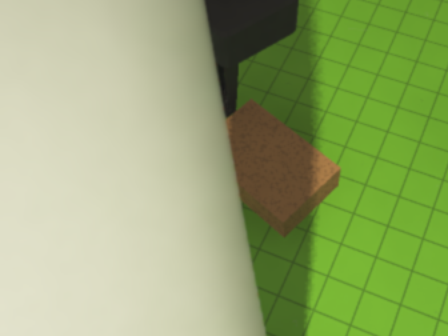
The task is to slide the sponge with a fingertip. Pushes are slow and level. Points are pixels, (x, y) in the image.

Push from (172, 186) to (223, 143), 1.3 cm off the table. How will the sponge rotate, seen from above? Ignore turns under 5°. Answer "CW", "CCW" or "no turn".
CW
